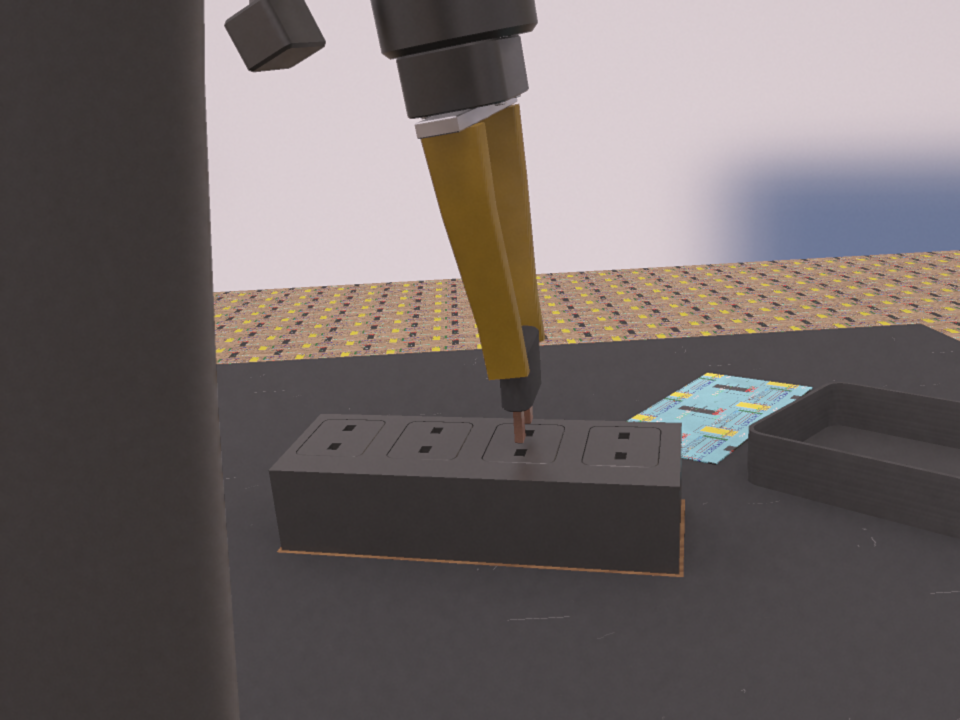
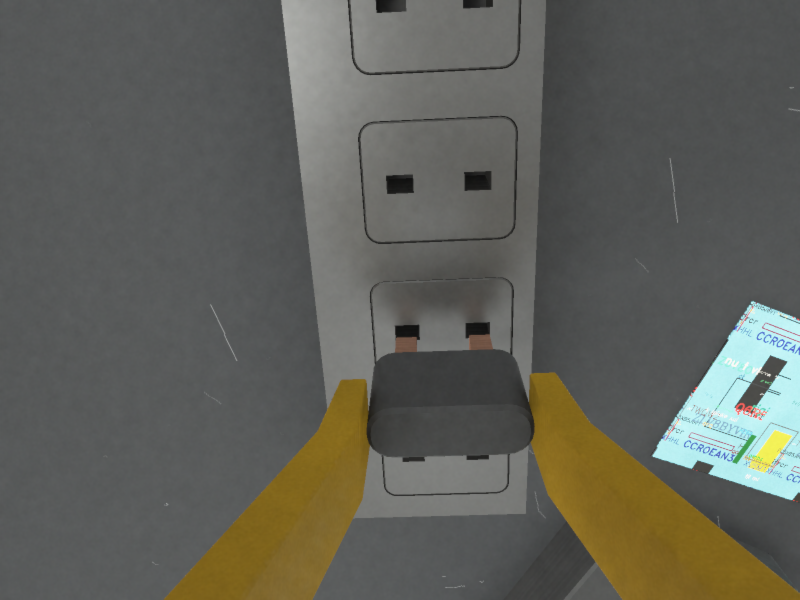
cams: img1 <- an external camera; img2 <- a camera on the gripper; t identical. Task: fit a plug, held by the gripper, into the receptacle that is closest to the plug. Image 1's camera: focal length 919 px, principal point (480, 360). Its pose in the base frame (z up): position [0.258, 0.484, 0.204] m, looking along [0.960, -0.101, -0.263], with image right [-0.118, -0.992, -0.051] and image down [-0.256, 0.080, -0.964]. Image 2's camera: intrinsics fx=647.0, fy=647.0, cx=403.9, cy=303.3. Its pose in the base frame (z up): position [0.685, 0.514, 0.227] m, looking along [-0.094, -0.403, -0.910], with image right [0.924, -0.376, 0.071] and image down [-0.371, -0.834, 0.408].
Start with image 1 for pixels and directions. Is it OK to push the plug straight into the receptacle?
Yes. It's lined up and straight, so guide it straight in.
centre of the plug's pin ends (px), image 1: (524, 431)
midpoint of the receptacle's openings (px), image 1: (524, 442)
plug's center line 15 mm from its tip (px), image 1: (522, 402)
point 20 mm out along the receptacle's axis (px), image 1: (522, 404)
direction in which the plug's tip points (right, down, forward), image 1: [0.07, 0.94, 0.34]
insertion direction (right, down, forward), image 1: [0.07, 0.94, 0.34]
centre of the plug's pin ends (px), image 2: (442, 341)
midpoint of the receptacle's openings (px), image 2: (442, 331)
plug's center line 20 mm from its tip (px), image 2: (445, 375)
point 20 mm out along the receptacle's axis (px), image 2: (445, 363)
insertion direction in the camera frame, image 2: [0.01, -0.41, 0.91]
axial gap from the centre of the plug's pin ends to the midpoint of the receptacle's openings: 6 mm
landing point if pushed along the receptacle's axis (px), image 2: (441, 332)
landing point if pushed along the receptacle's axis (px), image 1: (524, 442)
